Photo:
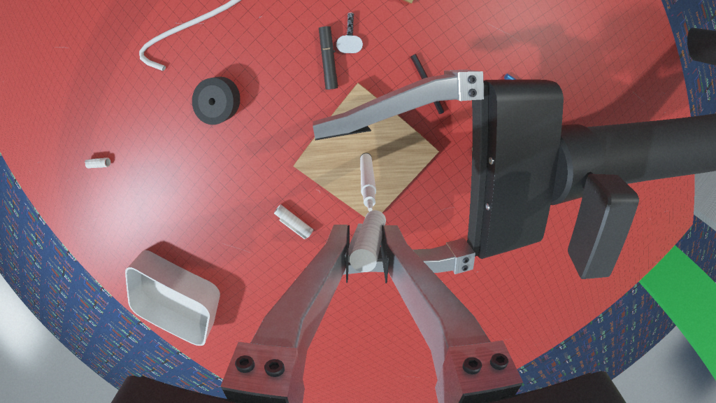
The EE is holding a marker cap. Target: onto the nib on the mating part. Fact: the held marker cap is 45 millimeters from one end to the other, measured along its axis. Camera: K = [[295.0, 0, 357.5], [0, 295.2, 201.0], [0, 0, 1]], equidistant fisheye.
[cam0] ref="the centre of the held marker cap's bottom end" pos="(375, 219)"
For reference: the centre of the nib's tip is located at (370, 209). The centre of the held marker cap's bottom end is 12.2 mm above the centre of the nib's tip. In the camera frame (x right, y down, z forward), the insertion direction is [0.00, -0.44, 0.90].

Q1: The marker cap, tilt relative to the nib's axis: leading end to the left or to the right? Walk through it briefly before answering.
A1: Leading end at (375, 219)
30 mm back along its center line: (367, 244)
If it were straight, that would be at (378, 249)
The difference has a component of 10.2 px to the left
At about 2.04 px/mm, that's 10.2 / 2.04 = 5.0 mm
Its rear end leans asin(5.0 / 30) = 10° that way, so its leading end points to the right
Answer: Right
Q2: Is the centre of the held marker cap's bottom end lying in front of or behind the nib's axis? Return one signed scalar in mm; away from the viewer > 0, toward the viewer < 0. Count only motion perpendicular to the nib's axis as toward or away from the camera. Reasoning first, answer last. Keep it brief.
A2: Leading end at (375, 219), nib at (370, 209)
Gap along the axis ≈ 12.2 mm
Pushed straight on, it lands at (374, 209)
Its miss has a component of 0.6 px away from the viewer
Scale that way ≈ 1.44 px/mm
Offset = 0.6 / 1.44 = 0.4 mm
Answer: 0.4
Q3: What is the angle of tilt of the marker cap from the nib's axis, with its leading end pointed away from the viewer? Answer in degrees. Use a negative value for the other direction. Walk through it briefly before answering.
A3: Leading end at (375, 219)
30 mm back along its center line: (367, 244)
If it were straight, that would be at (378, 249)
The difference has a component of 5.4 px toward the viewer
At about 1.66 px/mm, that's 5.4 / 1.66 = 3.3 mm
Its rear end leans asin(3.3 / 30) = 6° that way, so its leading end points away from the viewer
Answer: 6
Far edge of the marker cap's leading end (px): (376, 229)
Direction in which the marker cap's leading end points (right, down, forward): [0.18, -0.35, 0.92]
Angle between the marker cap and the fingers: 10 degrees
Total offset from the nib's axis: 2.6 mm
